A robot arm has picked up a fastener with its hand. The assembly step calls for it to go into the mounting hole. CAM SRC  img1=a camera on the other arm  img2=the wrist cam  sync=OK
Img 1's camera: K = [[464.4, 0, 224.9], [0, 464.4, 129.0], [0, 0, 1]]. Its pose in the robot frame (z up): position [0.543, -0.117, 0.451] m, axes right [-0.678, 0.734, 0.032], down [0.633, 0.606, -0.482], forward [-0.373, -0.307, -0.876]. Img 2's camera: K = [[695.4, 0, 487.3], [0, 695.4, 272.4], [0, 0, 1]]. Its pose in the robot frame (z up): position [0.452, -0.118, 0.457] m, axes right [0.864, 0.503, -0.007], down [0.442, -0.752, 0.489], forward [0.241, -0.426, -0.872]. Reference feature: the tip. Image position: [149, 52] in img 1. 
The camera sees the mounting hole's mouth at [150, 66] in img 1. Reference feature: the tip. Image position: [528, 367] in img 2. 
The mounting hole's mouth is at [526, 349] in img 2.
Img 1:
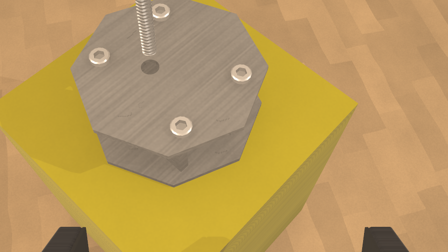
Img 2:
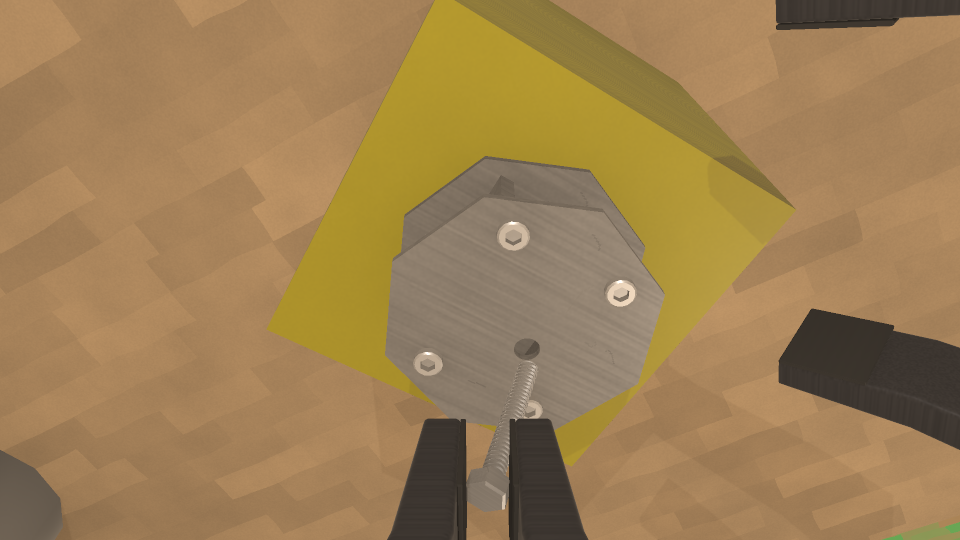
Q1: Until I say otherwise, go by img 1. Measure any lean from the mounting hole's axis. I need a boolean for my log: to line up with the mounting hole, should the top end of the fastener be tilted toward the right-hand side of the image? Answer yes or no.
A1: no

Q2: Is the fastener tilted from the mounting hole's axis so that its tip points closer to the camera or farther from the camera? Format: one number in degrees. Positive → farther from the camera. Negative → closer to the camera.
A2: -15

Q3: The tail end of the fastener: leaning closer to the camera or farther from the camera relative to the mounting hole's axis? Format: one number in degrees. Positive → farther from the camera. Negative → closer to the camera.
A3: +15

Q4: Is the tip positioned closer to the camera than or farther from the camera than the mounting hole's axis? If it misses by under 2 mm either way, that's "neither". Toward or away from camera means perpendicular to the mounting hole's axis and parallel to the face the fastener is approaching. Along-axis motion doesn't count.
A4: neither
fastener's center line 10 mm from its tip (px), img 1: [145, 19]
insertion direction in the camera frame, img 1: [-0.03, 0.48, 0.88]
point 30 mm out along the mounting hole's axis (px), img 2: [535, 460]
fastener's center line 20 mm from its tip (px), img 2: [502, 446]
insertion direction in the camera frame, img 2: [0.01, -0.49, 0.87]
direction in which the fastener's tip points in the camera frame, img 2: [0.26, -0.54, 0.80]
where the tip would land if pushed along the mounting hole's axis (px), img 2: [526, 346]
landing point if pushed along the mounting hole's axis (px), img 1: [152, 67]

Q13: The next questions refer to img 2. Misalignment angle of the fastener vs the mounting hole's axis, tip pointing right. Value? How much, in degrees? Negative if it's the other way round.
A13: +15

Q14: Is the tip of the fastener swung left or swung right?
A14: It's swung right.
